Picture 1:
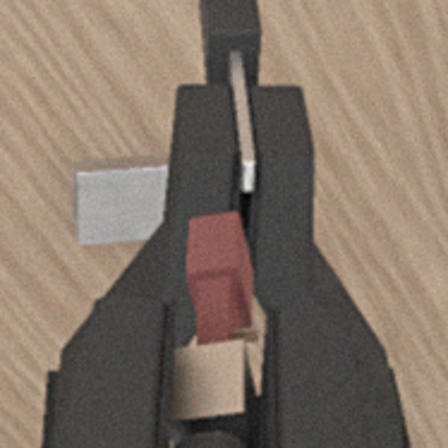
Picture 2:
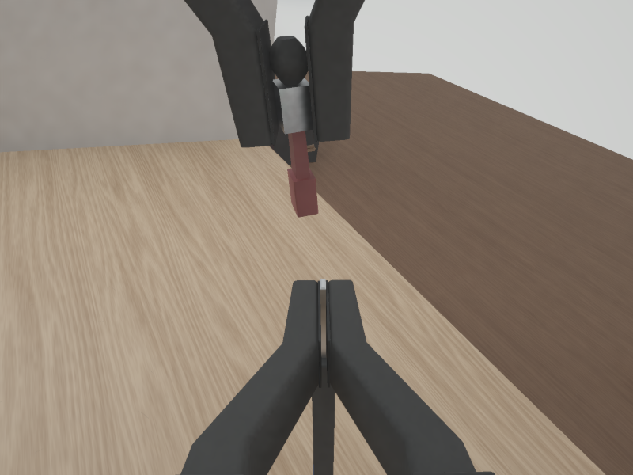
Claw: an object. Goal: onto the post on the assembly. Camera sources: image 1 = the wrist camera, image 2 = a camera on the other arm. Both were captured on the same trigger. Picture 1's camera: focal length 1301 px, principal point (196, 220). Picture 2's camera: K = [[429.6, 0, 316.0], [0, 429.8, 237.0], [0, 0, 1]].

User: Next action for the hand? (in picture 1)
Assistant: Tilt the object's tail end 4 degrees to the right, pivoting on its leading end. Roll it 14 degrees clockwise, as seen from its tail end. Shift the object 5 mm to the right and 7 mm further from the camera. Then guide it straight on.

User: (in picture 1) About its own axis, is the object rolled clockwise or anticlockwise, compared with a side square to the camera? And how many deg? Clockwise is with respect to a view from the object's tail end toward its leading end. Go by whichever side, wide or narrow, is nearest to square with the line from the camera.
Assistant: Anticlockwise, 13 degrees

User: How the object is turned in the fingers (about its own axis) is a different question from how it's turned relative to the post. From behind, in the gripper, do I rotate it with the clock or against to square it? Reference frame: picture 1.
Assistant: with

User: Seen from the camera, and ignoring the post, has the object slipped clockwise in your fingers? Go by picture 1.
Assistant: No

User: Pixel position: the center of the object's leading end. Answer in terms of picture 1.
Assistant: (221, 244)

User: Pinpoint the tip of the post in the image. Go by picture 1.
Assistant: (247, 178)

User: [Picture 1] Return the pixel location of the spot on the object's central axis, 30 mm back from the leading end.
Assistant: (217, 399)

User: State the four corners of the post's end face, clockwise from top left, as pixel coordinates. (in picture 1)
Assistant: (245, 165), (251, 165), (250, 190), (243, 190)

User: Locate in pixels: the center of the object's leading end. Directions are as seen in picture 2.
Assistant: (304, 208)

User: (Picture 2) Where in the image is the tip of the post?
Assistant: (323, 282)

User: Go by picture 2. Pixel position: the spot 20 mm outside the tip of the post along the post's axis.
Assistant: (323, 233)

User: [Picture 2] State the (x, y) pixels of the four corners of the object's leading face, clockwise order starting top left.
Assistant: (291, 203), (311, 199), (319, 214), (297, 218)

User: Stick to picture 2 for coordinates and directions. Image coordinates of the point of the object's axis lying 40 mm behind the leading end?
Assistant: (290, 77)

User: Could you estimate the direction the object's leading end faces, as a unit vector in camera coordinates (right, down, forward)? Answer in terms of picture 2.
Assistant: [0.08, 0.84, 0.54]

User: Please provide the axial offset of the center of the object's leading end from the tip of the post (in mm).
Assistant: 25 mm

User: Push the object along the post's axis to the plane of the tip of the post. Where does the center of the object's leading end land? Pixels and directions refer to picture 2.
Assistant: (306, 270)

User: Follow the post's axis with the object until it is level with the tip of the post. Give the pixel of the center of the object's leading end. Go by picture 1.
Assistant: (212, 141)

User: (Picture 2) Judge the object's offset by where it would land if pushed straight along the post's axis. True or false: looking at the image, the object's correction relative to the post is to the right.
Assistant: True

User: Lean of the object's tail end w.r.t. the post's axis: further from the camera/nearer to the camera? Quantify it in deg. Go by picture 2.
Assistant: Further, 1 degree

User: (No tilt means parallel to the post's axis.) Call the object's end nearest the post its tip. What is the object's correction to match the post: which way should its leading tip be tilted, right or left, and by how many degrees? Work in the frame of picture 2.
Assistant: Left, 4 degrees

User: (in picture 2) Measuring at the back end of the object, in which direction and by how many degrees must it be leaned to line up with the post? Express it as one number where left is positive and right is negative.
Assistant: -4°
